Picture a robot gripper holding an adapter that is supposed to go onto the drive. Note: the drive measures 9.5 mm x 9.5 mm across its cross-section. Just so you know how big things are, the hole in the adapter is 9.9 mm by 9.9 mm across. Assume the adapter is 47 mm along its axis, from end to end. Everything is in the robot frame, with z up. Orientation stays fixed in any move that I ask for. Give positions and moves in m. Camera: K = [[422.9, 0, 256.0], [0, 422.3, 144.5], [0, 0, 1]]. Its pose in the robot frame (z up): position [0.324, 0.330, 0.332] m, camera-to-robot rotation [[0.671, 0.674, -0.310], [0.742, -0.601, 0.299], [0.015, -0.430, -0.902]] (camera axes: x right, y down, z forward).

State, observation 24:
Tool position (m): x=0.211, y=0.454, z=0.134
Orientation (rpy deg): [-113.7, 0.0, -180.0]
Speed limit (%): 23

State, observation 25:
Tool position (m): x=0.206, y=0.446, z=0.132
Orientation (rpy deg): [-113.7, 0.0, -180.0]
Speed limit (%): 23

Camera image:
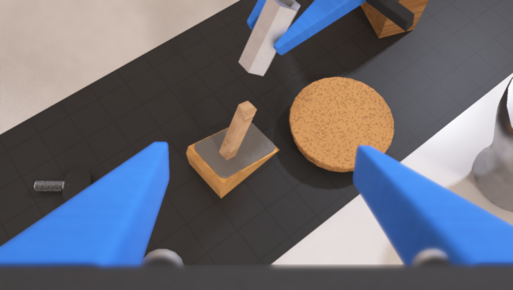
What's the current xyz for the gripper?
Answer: x=0.206, y=0.446, z=0.132
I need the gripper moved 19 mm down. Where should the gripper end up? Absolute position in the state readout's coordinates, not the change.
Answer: x=0.206, y=0.446, z=0.113
